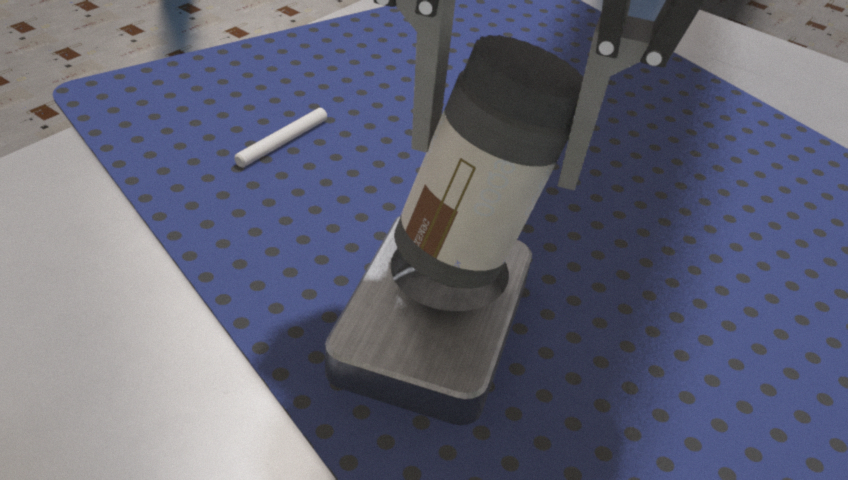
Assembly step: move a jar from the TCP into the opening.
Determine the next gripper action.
Tilt the jar's top 14° left and 7° closer to the camera, pivoting on its bottom. Shift the jar 0.26 cm right. Then guide it straight in.
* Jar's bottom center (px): [445, 253]
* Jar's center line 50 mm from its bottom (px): [492, 152]
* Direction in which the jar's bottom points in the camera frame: [-0.34, 0.77, 0.54]
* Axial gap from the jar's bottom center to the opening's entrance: 0.73 cm
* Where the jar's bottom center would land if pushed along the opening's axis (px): [443, 267]
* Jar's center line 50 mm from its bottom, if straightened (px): [460, 151]
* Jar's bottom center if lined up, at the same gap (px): [451, 255]
